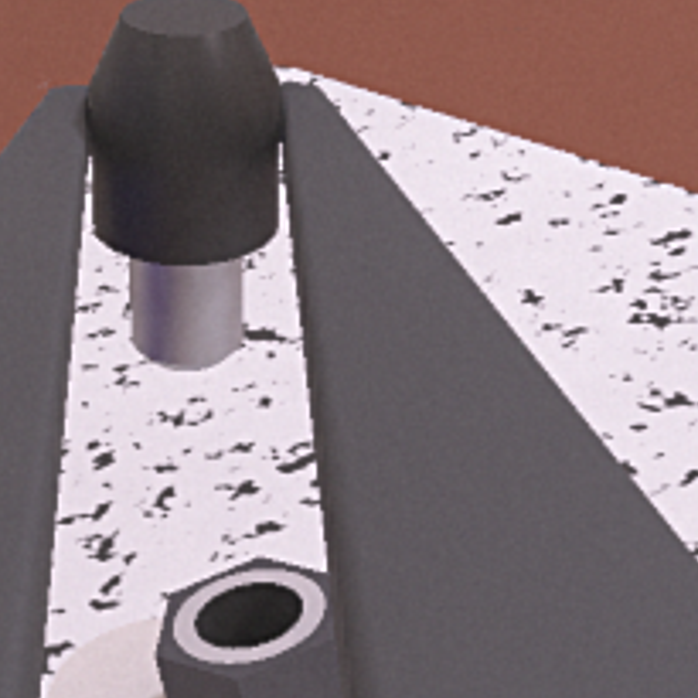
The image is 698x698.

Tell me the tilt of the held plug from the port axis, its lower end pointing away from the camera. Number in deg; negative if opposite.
+3
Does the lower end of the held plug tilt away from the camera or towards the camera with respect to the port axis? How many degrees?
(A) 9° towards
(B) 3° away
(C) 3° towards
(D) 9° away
B
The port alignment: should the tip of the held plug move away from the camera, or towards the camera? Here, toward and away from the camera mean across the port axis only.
towards
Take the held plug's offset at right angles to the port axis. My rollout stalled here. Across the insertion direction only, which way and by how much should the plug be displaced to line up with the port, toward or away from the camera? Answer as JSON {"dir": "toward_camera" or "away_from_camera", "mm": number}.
{"dir": "toward_camera", "mm": 4.7}
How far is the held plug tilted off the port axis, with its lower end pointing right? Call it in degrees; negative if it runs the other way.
-11
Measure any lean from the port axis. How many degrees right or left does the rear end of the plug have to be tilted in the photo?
11° left.
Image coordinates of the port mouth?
(249, 615)
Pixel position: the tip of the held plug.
(187, 351)
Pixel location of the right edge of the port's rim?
(303, 602)
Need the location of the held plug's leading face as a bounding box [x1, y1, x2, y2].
[148, 332, 226, 371]
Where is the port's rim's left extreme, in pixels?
(194, 628)
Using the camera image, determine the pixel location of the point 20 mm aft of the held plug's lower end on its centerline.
(185, 166)
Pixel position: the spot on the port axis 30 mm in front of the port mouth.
(188, 354)
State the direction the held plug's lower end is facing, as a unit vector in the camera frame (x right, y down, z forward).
[0.01, 0.92, 0.39]
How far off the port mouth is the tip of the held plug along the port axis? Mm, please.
27.9 mm
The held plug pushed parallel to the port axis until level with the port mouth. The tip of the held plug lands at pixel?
(243, 589)
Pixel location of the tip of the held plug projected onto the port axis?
(192, 373)
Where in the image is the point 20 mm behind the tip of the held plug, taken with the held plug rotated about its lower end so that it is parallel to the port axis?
(144, 167)
